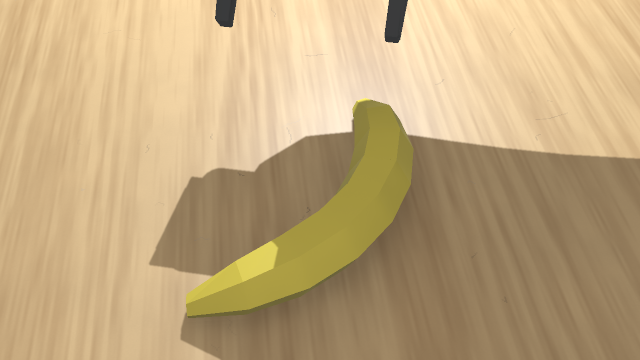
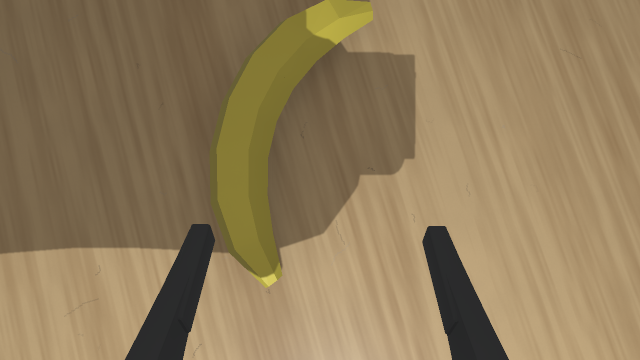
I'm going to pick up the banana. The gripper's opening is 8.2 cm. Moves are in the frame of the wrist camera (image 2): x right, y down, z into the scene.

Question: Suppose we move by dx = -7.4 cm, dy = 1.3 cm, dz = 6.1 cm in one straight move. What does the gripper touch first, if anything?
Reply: The banana

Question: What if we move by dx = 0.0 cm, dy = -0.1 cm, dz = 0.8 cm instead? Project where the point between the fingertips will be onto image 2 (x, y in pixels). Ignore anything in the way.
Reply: (318, 227)

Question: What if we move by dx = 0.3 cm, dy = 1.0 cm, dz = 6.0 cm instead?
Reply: (323, 234)
